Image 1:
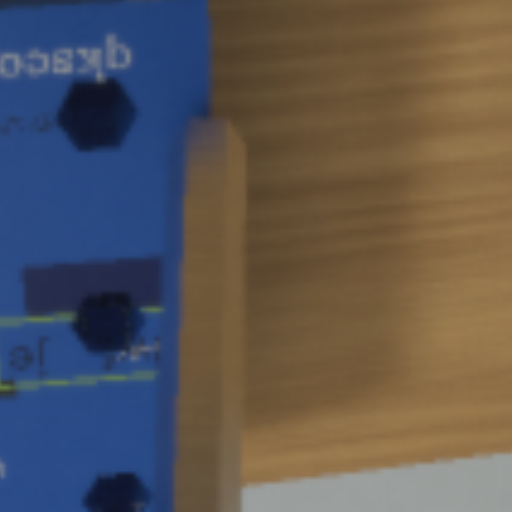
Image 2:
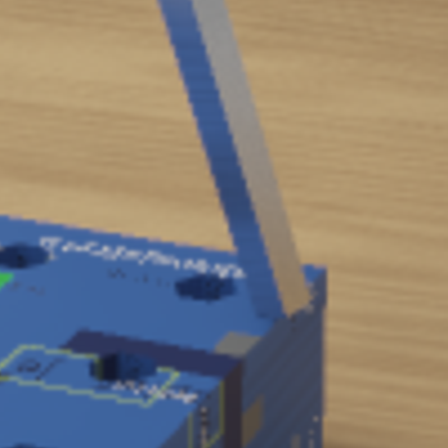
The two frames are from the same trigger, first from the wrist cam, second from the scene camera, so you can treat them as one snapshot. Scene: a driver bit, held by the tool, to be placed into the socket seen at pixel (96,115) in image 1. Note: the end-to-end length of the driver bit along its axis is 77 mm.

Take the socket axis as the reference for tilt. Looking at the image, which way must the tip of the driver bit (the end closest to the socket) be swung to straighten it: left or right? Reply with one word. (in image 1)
left

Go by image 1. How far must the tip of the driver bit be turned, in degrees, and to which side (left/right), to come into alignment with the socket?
11 degrees, left

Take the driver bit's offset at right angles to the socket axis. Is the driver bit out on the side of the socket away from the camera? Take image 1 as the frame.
Yes

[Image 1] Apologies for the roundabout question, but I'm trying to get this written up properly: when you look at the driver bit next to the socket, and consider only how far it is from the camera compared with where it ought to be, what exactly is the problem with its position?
It's too far from the camera

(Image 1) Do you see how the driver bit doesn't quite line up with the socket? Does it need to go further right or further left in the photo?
It needs to go further left.

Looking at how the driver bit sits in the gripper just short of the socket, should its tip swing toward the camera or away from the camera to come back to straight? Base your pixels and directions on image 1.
Its tip should swing 15° away from the camera.

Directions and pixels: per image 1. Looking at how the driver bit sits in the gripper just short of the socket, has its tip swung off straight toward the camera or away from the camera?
Its tip has swung 15° toward the camera.

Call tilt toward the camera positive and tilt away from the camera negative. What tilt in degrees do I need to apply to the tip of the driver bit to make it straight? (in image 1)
-15°
